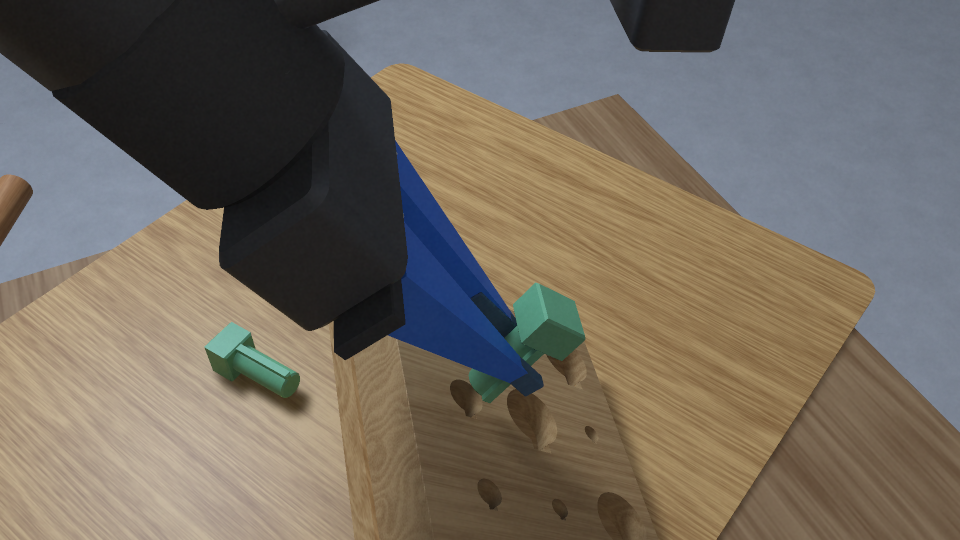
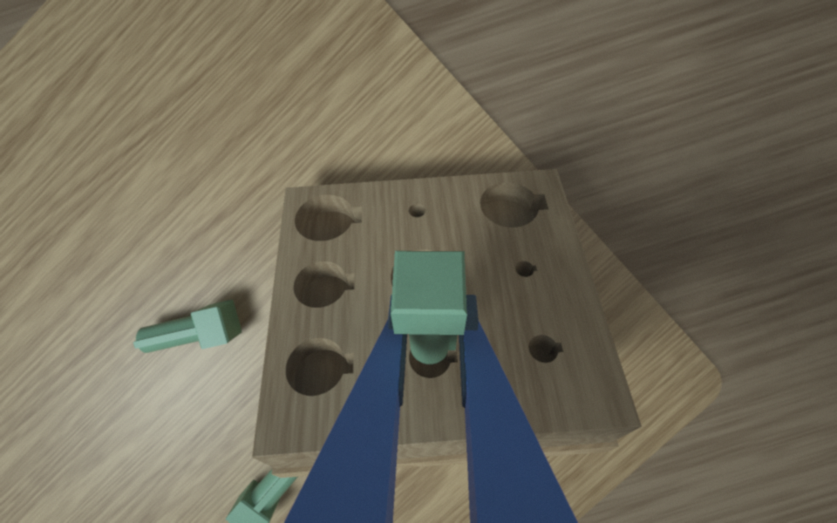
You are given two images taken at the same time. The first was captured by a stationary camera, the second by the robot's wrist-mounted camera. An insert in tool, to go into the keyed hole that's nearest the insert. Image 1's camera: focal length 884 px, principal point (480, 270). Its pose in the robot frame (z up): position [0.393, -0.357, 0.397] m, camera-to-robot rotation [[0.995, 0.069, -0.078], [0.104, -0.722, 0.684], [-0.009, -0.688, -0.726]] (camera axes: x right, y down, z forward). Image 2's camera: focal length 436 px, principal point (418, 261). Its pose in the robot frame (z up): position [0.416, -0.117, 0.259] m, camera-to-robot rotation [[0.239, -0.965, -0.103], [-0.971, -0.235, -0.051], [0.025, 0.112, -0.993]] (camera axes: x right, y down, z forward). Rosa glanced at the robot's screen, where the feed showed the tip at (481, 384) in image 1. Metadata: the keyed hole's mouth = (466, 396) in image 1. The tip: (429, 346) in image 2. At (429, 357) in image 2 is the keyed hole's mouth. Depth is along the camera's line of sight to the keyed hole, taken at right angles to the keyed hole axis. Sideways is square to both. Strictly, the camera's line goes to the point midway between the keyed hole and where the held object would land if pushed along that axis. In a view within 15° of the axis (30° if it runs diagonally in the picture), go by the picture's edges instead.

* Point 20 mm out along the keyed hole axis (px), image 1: (495, 369)
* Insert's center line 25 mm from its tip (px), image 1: (519, 349)
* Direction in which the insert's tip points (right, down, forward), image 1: [-0.61, 0.63, 0.48]
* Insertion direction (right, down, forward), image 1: [-0.61, 0.63, 0.48]
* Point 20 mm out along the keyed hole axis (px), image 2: (429, 338)
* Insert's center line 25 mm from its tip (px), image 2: (429, 318)
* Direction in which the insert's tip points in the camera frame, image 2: [0.02, 0.54, 0.84]
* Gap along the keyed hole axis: 9.2 mm
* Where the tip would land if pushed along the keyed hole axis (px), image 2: (429, 354)
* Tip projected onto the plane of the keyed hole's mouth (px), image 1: (468, 397)
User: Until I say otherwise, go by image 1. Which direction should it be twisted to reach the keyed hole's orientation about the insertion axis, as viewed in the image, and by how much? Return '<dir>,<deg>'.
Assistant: counterclockwise,5
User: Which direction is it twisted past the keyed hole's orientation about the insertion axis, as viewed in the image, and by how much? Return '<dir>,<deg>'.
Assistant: clockwise,5
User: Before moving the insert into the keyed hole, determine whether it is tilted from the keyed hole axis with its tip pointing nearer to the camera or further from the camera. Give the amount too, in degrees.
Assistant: 0°
